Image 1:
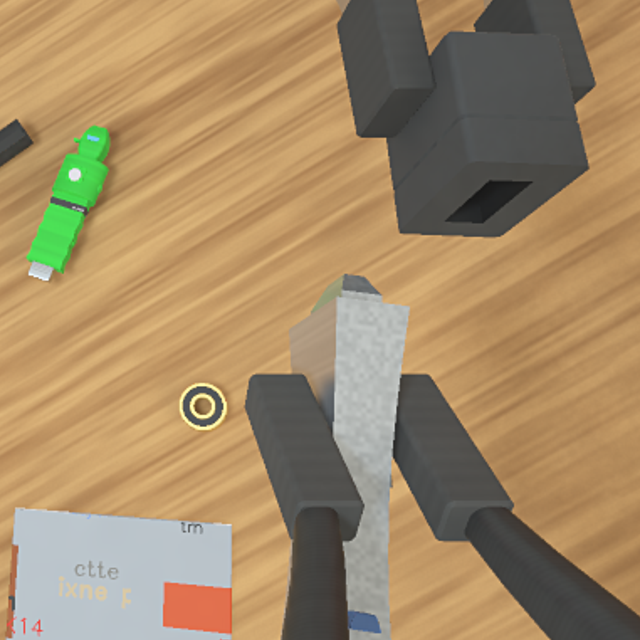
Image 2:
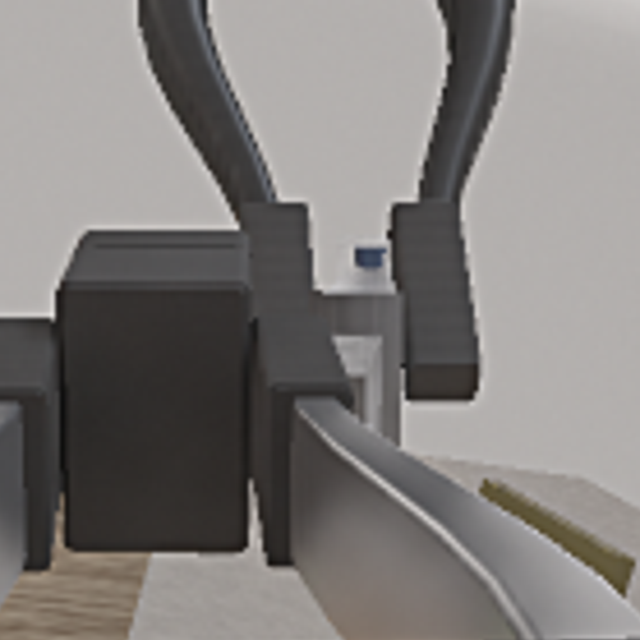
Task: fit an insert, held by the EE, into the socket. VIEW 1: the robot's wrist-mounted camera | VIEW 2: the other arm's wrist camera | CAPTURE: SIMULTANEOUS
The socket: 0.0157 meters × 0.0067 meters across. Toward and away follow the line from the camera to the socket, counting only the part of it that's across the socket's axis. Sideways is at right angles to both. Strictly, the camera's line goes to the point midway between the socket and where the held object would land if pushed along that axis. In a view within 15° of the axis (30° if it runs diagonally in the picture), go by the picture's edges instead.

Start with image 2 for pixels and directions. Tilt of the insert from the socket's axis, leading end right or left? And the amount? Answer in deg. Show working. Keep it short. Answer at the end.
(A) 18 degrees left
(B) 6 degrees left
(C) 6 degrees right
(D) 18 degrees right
Leading end at (351, 409)
50 mm back along its center line: (368, 340)
If it were straight, that would be at (333, 304)
The difference has a component of 34.7 px right
At about 7.1 px/mm, that's 34.7 / 7.1 = 4.9 mm
Its tail end leans asin(4.9 / 50) = 6° that way, so its leading end points left
Answer: B
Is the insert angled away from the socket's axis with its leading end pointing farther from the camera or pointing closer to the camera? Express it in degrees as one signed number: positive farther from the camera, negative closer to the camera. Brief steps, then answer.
Leading end at (351, 409)
50 mm back along its center line: (368, 340)
If it were straight, that would be at (333, 304)
The difference has a component of 35.2 px farther from the camera
At about 6.9 px/mm, that's 35.2 / 6.9 = 5.1 mm
Its tail end leans asin(5.1 / 50) = 6° that way, so its leading end points closer to the camera
Answer: -6
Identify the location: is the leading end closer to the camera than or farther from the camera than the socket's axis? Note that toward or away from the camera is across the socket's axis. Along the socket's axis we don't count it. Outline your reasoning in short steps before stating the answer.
Image 2: leading end at (351, 409), socket at (165, 354)
Image 1: leading end at (345, 281), socket at (486, 202)
Let g be the gap along the axis, d the offset away from image 2's camera, and s the offset to the right in image 2
s ≈ 20.4 mm
In image 2 it looks -2.4 mm out along the axis: 0.27 g - 0.94 d + 0.19 s = -2.4
In image 1 it looks 9.3 mm out along the axis: 0.92 g + 0.34 d - 0.2 s = 9.3
Solving: g = 10.9 mm, d = 9.8 mm
Answer: Farther
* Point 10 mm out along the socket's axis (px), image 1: (496, 259)
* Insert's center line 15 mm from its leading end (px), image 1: (342, 369)
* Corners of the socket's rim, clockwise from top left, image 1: (443, 221), (489, 180), (533, 181), (482, 223)
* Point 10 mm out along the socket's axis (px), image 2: (169, 331)
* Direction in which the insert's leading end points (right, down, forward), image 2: [-0.17, 0.18, -0.97]
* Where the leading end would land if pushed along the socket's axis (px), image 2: (356, 438)
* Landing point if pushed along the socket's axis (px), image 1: (339, 221)
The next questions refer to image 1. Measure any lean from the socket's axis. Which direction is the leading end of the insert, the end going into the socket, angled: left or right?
right
